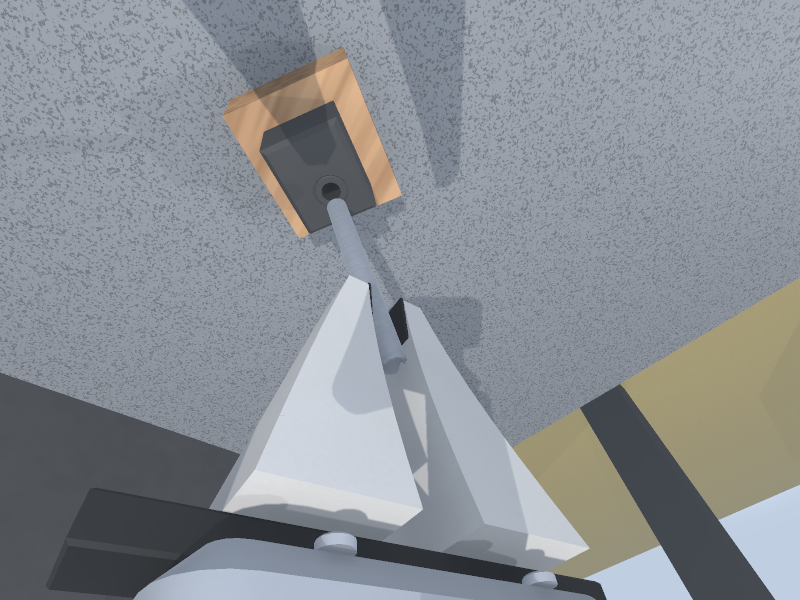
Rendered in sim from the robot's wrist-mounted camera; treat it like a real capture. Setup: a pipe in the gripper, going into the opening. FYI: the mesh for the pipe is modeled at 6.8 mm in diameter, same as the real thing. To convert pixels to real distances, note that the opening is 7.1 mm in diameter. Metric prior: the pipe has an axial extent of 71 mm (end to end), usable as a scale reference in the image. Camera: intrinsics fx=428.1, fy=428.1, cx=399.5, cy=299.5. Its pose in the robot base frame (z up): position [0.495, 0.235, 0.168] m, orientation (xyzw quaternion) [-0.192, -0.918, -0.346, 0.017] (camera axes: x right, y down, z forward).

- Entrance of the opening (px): [331, 191]
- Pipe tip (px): [336, 207]
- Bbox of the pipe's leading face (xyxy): [327, 198, 346, 215]
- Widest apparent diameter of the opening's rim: 20 px
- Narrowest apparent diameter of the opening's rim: 18 px
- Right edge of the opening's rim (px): [340, 191]
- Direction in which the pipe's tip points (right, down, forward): [-0.29, -0.67, 0.68]
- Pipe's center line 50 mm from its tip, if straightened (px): [346, 296]
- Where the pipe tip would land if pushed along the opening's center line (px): [335, 194]

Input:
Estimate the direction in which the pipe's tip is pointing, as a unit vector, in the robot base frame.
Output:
[0.09, -0.12, -0.99]

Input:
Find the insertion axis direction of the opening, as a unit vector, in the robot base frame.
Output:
[0.00, 0.00, -1.00]

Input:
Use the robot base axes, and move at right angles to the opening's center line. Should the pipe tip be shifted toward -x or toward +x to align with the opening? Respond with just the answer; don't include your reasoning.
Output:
+x

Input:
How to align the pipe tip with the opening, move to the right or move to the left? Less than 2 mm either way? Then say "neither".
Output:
neither

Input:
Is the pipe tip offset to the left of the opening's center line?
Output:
No

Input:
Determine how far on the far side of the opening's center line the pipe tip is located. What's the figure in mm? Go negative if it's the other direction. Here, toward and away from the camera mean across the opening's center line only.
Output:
1.0

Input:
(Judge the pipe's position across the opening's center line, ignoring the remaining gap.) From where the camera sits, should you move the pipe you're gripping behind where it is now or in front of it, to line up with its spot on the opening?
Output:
In front

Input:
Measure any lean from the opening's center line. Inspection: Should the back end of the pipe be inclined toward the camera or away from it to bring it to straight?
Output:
The back end should be inclined 5° toward the camera.

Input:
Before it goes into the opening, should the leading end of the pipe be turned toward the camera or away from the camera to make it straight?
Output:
away

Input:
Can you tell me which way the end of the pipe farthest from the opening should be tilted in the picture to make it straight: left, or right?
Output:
Left

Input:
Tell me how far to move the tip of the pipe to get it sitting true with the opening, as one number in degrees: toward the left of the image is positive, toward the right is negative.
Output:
-7°
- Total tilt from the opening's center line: 9°
